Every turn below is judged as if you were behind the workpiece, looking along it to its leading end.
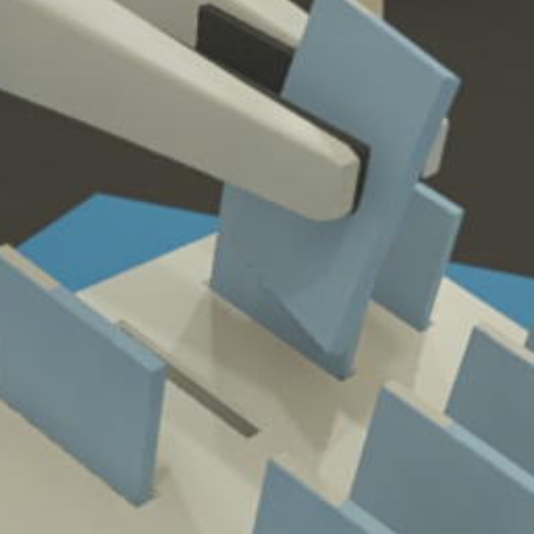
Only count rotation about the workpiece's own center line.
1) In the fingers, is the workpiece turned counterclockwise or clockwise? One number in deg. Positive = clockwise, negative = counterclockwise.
21
